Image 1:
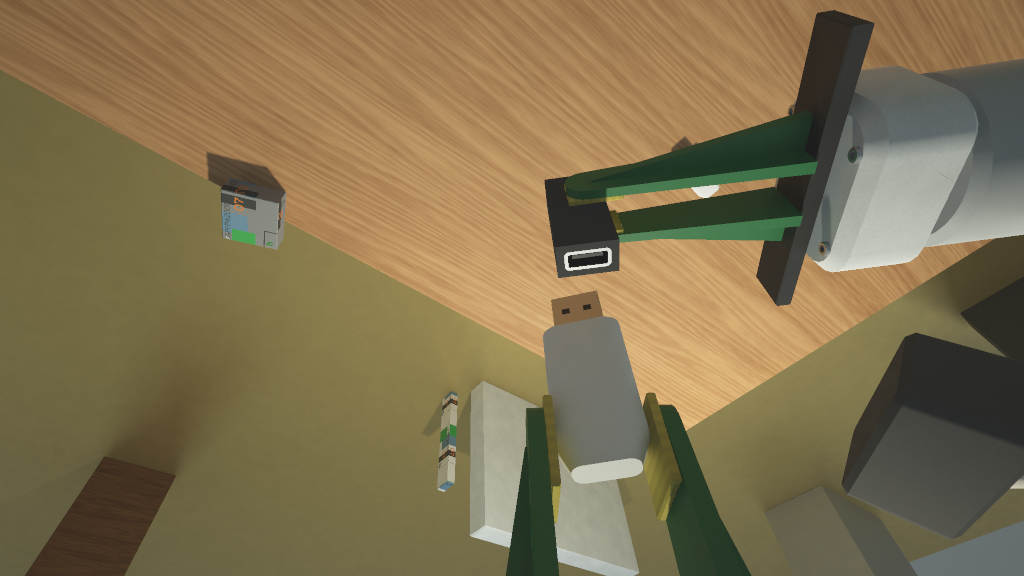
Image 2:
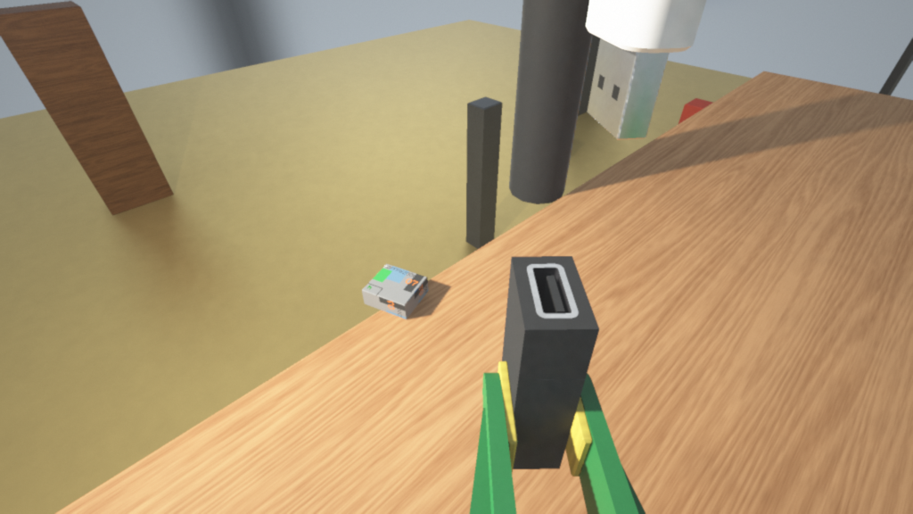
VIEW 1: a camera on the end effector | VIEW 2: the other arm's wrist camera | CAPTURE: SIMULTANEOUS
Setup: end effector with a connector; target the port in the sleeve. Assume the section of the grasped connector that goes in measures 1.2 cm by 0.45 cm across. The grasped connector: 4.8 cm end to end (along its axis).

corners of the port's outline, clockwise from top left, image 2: (532, 267), (557, 267), (572, 313), (543, 313)
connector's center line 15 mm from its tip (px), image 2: (639, 13)
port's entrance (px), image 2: (551, 289)
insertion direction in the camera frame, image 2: [0.00, 0.80, 0.61]
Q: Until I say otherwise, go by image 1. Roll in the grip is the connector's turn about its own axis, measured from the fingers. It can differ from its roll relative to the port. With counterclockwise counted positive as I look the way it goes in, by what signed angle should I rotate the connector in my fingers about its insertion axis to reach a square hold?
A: -14°
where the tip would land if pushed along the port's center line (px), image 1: (563, 242)
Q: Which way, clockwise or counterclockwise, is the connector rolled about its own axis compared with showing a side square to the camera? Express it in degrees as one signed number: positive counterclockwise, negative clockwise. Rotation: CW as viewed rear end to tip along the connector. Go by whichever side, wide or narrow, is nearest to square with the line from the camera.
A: +2
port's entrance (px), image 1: (587, 259)
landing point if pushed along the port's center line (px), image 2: (583, 264)
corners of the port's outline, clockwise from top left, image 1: (567, 255), (607, 250), (607, 263), (568, 267)
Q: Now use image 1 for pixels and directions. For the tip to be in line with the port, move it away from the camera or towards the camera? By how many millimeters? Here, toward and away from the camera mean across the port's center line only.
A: away, 8.3 mm
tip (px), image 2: (614, 125)
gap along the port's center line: 27.4 mm
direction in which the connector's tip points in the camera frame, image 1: [-0.02, -0.63, 0.78]
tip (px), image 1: (575, 300)
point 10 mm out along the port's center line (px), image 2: (558, 243)
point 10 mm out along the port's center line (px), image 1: (592, 278)
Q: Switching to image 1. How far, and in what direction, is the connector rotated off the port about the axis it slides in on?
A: 6 degrees counterclockwise
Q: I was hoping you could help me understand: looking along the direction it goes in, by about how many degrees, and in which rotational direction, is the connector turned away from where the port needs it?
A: 6° counterclockwise
